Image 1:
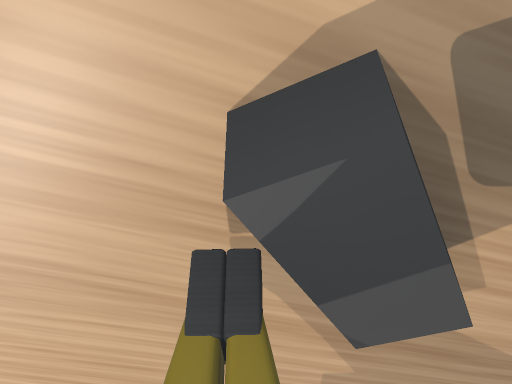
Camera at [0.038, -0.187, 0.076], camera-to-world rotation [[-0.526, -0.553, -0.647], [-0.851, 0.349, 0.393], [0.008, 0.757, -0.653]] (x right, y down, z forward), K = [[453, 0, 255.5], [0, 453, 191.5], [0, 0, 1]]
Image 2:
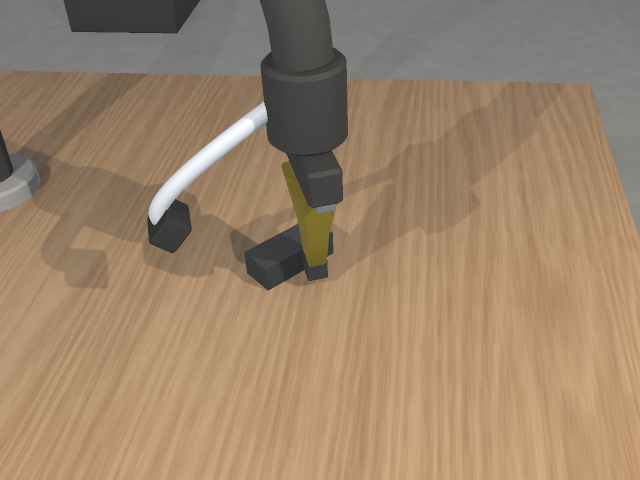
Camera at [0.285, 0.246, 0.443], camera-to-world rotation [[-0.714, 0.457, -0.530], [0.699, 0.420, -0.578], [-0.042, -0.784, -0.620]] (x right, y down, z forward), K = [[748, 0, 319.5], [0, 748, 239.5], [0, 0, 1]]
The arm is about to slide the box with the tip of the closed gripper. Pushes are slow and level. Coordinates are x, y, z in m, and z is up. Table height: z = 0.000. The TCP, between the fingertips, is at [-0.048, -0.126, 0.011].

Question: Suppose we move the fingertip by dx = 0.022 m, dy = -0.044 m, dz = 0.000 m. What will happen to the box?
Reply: It slides, and turns clockwise by about 40° (seen from above).

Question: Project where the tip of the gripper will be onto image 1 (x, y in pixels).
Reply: [350, 153]

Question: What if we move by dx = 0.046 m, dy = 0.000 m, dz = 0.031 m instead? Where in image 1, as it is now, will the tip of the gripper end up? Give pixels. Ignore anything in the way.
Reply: [56, 307]

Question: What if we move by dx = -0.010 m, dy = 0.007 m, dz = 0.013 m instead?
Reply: [225, 332]
